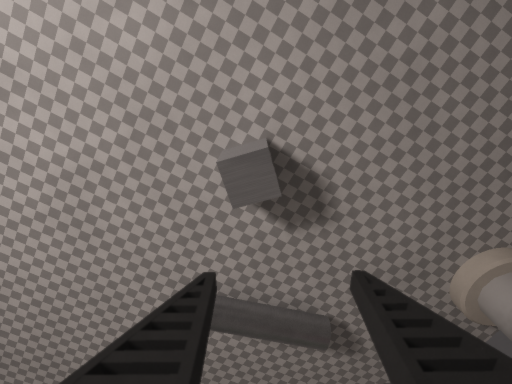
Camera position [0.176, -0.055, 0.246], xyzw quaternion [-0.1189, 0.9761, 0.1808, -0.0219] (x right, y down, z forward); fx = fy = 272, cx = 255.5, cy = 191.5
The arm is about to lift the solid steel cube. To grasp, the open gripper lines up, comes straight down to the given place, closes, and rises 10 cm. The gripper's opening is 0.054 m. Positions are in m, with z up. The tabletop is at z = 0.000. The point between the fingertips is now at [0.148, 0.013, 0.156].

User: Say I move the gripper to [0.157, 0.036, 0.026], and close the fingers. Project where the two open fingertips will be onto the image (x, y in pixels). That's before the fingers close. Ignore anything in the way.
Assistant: [220, 201] and [282, 200]

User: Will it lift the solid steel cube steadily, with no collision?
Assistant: No
